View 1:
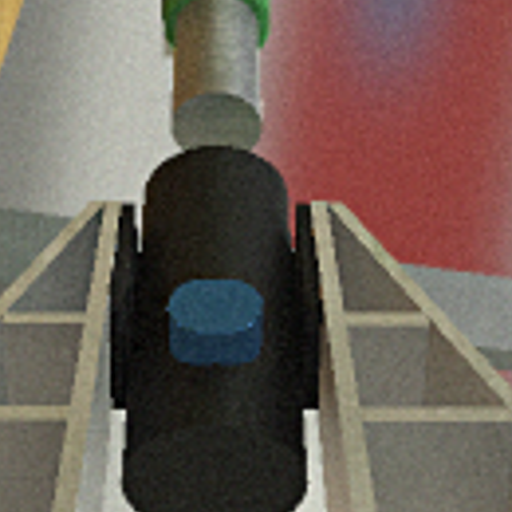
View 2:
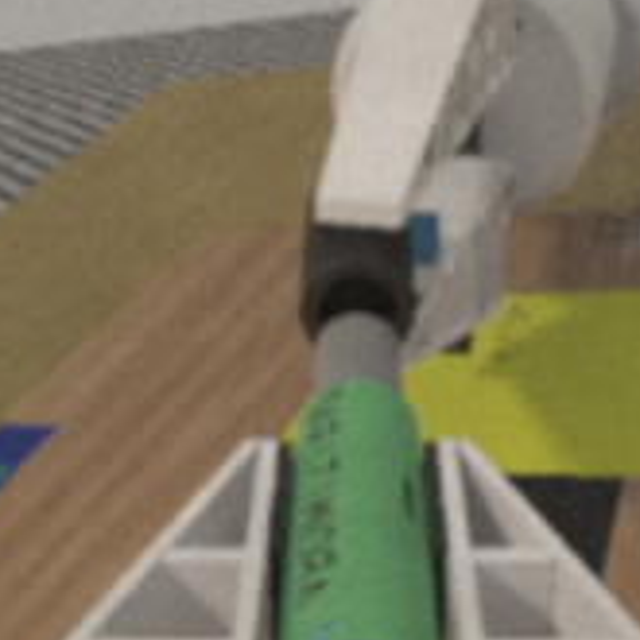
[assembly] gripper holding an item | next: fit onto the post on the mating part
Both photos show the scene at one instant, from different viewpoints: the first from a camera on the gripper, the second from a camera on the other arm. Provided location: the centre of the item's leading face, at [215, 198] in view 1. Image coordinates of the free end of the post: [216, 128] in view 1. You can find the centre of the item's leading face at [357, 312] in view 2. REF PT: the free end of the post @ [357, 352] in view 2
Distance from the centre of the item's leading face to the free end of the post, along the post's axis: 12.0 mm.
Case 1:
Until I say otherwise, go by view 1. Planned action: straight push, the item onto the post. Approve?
Yes. It's lined up and straight, so slide it straight on.
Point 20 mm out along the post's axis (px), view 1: [215, 250]
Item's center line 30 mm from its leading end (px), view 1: [214, 422]
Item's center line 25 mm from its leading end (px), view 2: [357, 243]
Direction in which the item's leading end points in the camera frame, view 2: [0.00, 0.44, -0.90]
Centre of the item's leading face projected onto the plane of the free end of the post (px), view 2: [357, 352]
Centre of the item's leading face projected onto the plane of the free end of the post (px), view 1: [216, 128]
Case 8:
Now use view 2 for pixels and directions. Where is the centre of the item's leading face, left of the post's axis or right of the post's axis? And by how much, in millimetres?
0.0 mm
